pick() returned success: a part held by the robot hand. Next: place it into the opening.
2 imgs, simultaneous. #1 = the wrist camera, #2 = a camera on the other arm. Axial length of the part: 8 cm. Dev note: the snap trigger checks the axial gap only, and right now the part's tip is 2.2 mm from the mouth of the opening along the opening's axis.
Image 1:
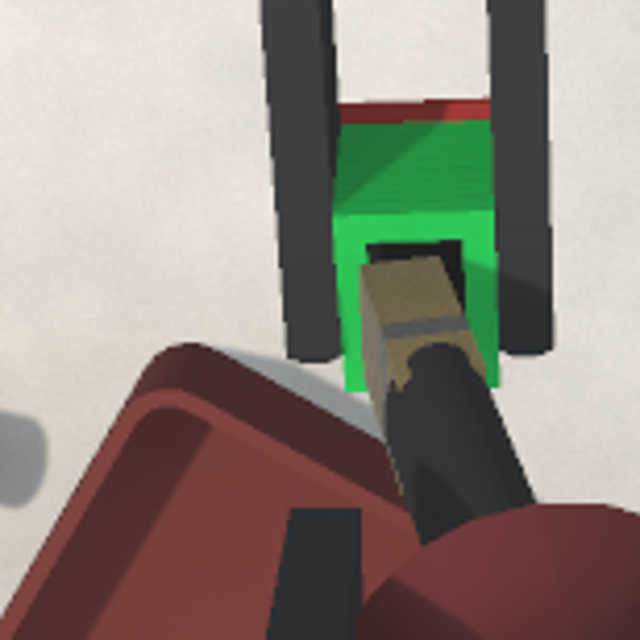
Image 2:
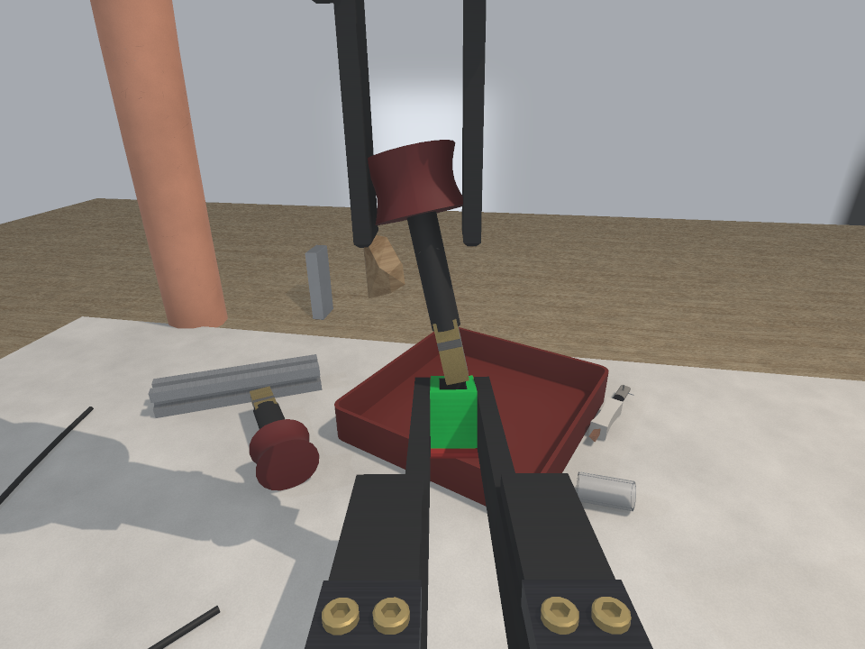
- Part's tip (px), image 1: (399, 314)
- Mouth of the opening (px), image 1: (417, 304)
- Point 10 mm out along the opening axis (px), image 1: (416, 355)
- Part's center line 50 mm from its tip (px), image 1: (509, 606)
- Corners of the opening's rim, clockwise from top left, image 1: (368, 244), (460, 241), (466, 361), (376, 364)
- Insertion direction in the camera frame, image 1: [0.01, -0.51, 0.86]
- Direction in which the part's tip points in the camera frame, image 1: [-0.20, -0.48, 0.85]
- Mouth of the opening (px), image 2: (452, 383)
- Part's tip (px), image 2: (457, 377)
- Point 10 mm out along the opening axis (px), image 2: (452, 357)
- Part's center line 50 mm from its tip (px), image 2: (427, 243)
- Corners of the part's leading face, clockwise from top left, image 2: (447, 375), (467, 370), (468, 380), (447, 385)
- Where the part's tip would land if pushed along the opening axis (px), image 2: (457, 383)
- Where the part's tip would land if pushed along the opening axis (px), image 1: (400, 303)

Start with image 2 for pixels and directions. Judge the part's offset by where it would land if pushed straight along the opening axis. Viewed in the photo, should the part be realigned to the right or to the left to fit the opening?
Left

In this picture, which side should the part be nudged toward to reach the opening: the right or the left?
It should be nudged toward the left.

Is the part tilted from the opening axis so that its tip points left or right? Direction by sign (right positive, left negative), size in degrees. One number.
11.9

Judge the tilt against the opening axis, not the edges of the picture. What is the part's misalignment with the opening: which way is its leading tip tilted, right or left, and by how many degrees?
Right, 11.9 degrees

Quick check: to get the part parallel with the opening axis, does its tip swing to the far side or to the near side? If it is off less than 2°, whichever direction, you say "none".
none

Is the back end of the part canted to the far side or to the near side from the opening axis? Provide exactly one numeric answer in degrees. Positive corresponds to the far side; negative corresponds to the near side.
-1.1

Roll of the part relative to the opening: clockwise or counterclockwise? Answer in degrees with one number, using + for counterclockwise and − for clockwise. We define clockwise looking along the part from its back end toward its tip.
-1.4

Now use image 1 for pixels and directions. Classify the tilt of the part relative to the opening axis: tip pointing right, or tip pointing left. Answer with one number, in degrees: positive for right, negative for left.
-11.8

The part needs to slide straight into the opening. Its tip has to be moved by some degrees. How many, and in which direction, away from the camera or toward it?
1.7 degrees, toward the camera.

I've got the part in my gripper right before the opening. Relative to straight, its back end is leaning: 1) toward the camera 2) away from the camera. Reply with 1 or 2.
1
